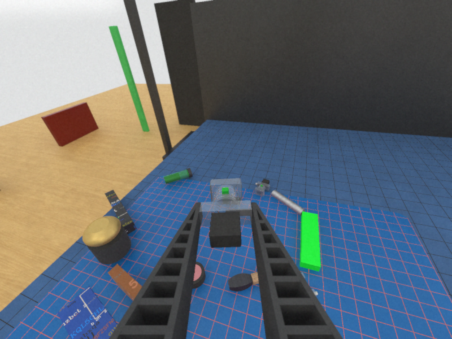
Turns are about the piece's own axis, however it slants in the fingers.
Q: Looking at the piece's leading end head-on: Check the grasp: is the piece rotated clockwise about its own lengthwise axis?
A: yes
